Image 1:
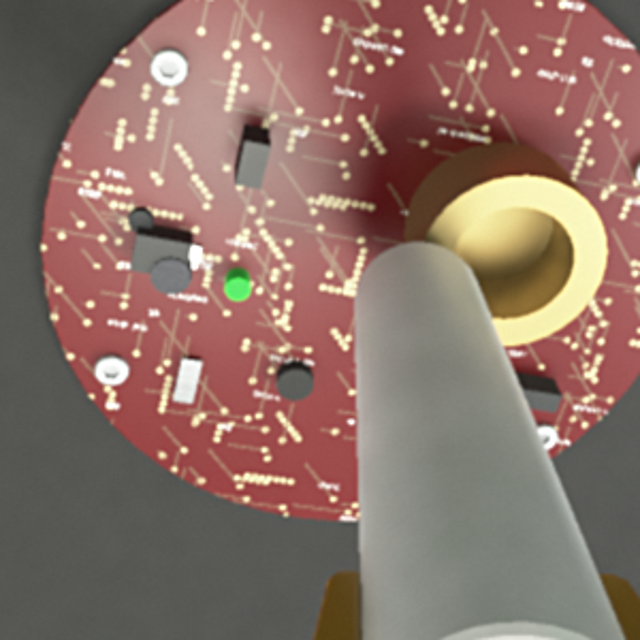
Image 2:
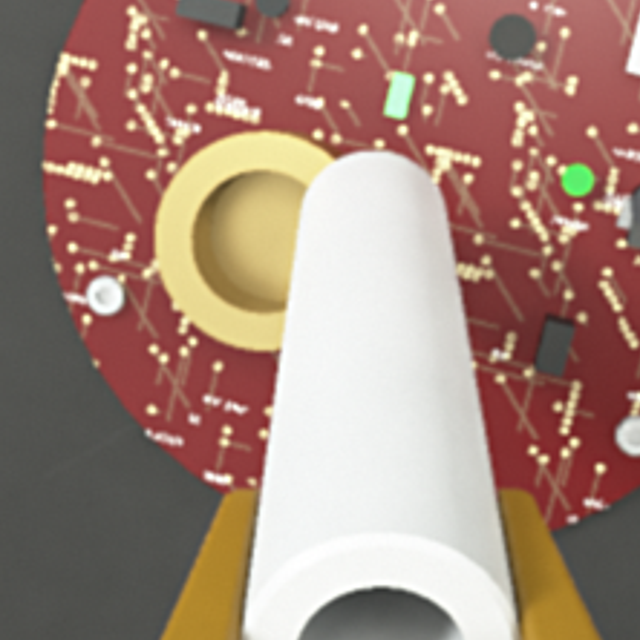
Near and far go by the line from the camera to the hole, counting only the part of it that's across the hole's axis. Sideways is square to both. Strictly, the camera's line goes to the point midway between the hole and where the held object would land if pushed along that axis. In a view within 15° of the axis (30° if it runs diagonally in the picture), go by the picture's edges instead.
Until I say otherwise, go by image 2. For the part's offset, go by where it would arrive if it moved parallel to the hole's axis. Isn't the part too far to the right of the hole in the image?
Yes
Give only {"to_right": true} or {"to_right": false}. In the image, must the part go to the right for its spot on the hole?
{"to_right": false}
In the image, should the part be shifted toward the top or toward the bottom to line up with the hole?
Toward the bottom
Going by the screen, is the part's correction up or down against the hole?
The correction is down on the screen.
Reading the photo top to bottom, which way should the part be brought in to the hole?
Toward the bottom
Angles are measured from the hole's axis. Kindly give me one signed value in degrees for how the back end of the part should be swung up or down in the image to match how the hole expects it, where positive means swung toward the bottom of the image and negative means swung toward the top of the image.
-13°
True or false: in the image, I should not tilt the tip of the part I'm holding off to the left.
True
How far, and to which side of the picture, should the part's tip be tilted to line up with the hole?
6° to the right
